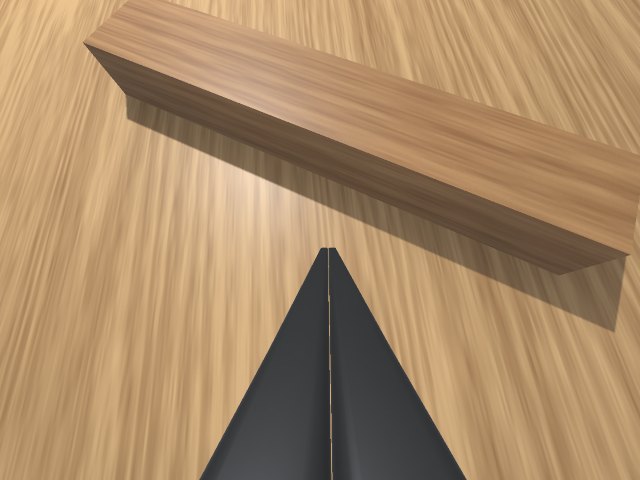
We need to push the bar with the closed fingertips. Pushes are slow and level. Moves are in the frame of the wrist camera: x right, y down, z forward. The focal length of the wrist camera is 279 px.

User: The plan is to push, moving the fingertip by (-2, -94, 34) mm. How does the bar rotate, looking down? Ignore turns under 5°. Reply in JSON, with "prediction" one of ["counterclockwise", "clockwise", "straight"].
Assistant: {"prediction": "straight"}

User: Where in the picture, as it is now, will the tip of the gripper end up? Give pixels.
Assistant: (321, 66)

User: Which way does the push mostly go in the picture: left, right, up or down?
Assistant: up

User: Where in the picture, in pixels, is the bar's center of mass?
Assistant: (326, 118)

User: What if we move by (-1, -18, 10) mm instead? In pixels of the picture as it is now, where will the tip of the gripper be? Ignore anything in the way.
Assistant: (325, 213)

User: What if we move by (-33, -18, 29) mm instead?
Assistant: (258, 217)
